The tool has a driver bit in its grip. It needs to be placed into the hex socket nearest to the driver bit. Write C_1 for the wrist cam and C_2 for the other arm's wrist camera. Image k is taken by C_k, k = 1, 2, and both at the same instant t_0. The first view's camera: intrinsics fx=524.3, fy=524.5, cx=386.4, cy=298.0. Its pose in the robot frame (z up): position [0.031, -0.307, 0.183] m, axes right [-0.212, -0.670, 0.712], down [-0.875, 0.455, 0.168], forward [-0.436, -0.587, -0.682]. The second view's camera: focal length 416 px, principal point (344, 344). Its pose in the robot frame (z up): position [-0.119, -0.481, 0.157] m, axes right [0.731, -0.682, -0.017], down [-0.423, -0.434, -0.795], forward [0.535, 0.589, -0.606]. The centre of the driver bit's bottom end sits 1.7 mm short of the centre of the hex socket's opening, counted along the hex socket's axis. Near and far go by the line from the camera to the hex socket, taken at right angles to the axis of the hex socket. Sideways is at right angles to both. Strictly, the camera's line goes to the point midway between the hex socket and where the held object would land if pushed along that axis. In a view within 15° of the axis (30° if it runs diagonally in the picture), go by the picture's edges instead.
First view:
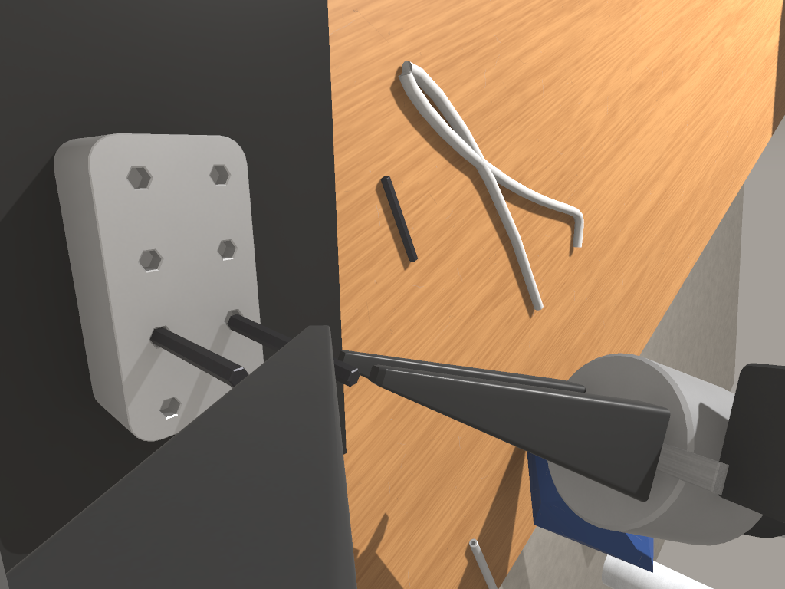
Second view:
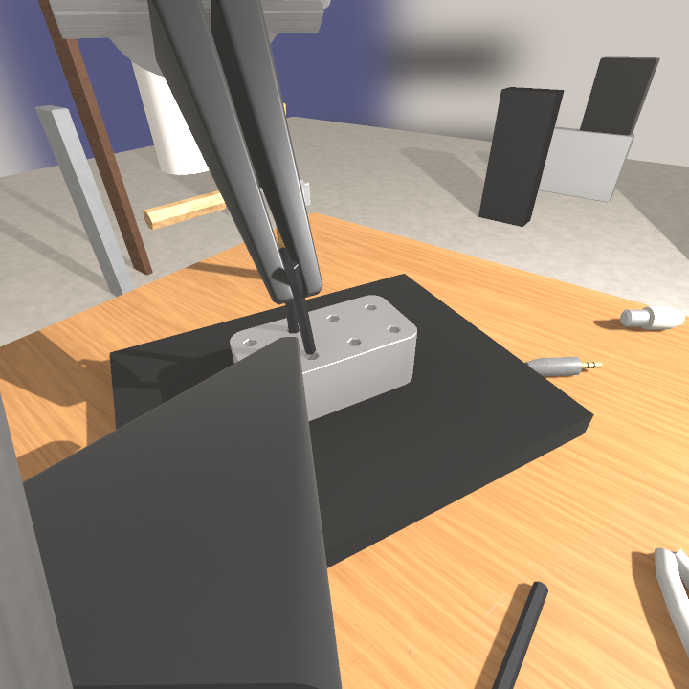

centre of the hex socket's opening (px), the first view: (234, 319)
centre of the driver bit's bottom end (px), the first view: (233, 321)
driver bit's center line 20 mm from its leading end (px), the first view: (279, 343)
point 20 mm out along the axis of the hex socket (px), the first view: (271, 333)
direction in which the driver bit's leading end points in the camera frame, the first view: [-0.80, -0.28, 0.53]
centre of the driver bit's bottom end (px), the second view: (310, 351)
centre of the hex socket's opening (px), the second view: (311, 355)
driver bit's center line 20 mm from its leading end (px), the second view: (303, 318)
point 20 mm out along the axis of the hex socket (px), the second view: (308, 317)
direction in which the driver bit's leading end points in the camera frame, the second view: [0.08, 0.66, 0.75]
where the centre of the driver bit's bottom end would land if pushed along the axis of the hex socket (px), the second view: (310, 354)
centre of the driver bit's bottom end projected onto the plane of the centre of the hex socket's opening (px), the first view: (230, 320)

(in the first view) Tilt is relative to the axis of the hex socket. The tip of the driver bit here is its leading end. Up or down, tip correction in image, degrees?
Down 3°

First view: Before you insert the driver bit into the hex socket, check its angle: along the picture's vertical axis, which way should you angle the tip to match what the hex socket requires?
Down

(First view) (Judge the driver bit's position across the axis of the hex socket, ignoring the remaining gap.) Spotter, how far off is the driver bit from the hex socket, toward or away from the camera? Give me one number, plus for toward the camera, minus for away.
+1.0 mm

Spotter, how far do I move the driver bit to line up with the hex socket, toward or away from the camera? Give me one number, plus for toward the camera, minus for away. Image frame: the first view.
-1.0 mm

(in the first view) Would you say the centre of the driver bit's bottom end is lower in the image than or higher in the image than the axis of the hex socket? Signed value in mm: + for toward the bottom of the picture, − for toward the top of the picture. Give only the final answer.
0.7

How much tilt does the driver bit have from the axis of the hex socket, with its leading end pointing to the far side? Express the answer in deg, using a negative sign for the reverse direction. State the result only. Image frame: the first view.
-12

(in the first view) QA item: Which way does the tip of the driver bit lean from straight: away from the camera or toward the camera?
The tip leans 12° toward the camera.

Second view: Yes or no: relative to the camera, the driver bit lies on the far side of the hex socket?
Yes

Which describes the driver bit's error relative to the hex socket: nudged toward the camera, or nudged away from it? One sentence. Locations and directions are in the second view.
It's nudged away from the camera.

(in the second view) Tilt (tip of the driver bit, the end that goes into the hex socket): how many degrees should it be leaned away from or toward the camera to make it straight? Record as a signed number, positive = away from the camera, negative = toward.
-11°

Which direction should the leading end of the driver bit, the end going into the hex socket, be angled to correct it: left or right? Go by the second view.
left
